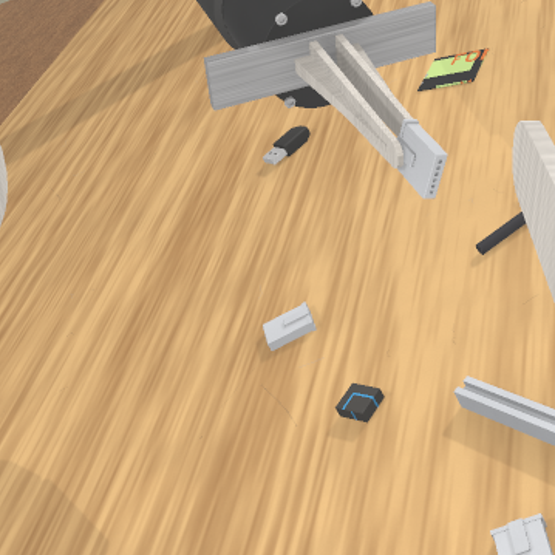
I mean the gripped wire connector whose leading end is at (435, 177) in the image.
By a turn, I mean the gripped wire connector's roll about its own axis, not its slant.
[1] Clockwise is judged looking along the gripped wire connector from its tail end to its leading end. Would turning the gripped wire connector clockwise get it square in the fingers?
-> Yes
